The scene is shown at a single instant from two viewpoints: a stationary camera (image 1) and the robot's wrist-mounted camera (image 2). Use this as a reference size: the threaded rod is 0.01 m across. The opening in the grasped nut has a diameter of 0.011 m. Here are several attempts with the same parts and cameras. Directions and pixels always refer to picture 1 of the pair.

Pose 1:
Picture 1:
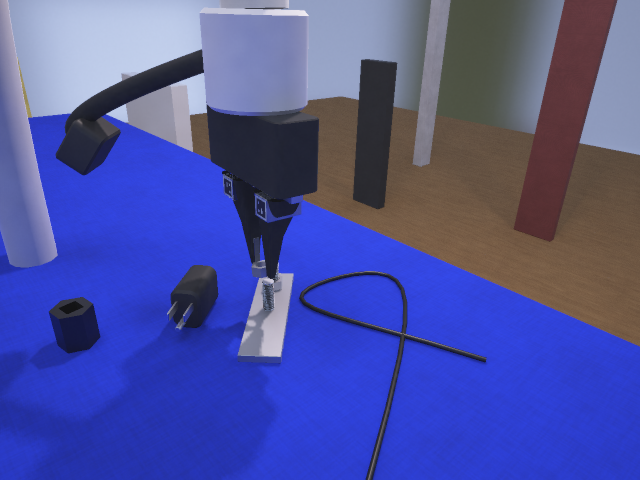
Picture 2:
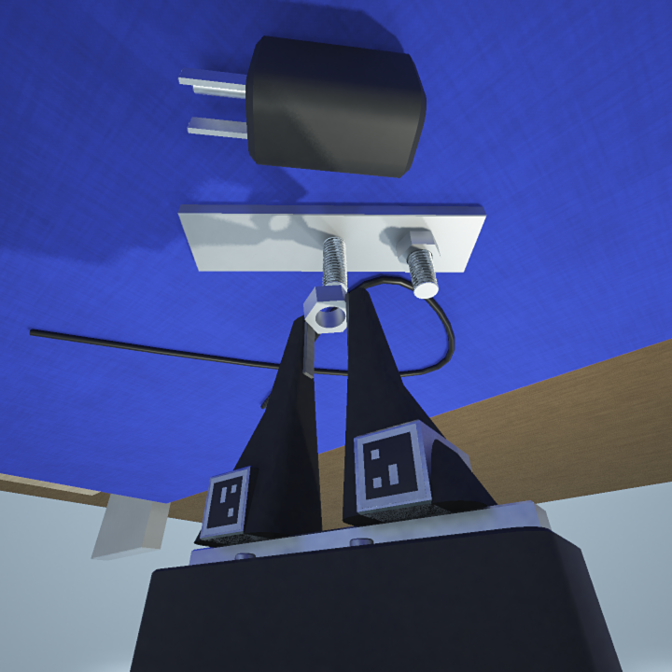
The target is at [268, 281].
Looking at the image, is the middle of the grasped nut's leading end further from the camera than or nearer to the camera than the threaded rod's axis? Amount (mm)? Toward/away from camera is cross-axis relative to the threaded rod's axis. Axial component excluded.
nearer, 2 mm
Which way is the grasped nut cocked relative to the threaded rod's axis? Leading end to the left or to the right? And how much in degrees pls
right, 6°

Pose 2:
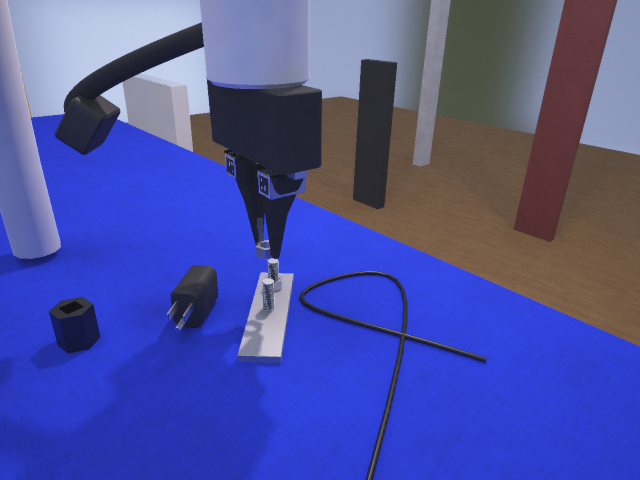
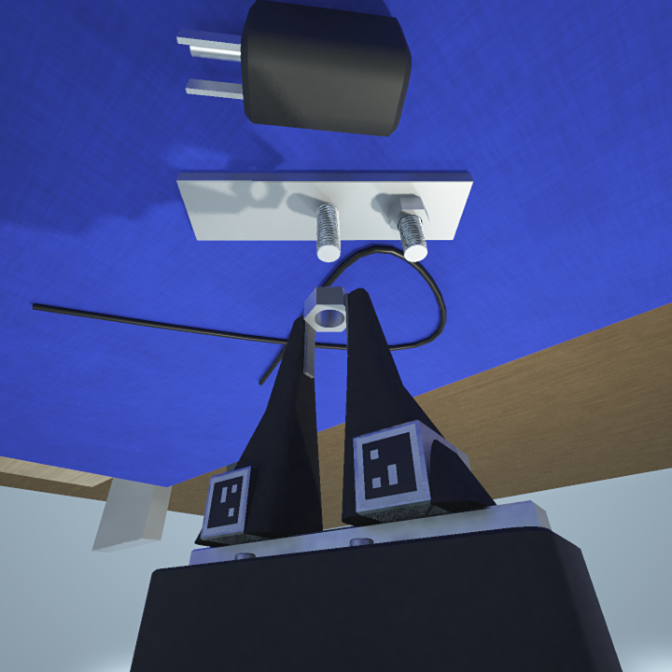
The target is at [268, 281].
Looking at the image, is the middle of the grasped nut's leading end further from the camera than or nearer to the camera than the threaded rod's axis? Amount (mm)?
0 mm
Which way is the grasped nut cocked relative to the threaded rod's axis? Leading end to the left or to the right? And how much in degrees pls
0°

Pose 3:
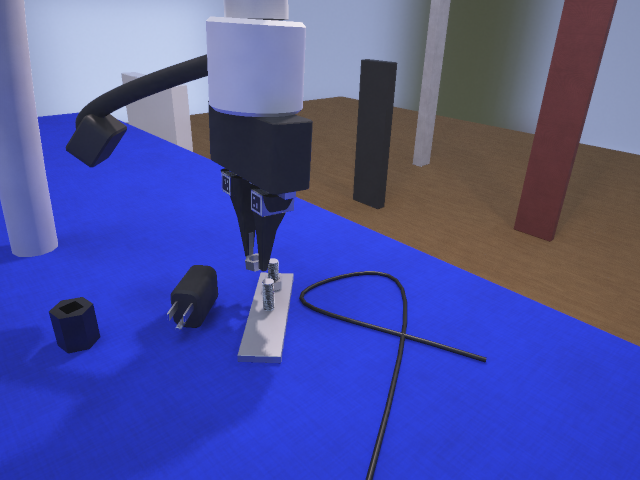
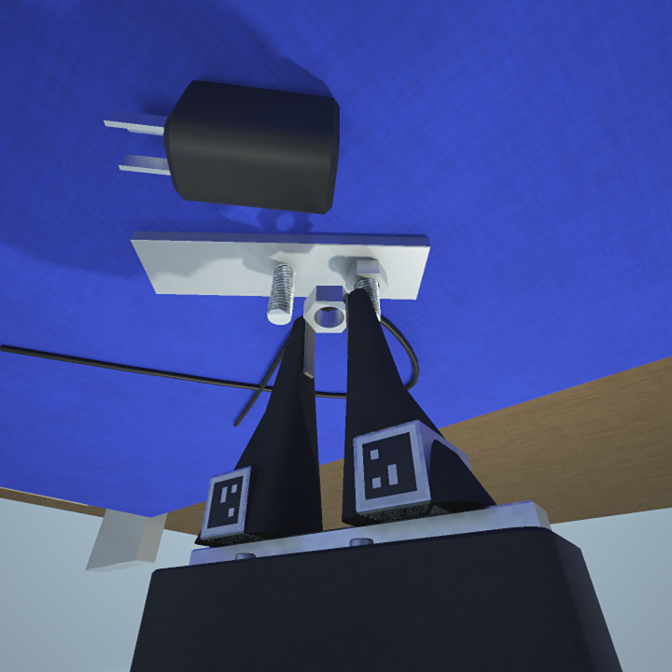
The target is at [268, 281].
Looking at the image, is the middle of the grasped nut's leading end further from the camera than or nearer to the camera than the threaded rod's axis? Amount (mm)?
further, 22 mm
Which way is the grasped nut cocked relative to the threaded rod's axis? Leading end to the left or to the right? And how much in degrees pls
right, 4°
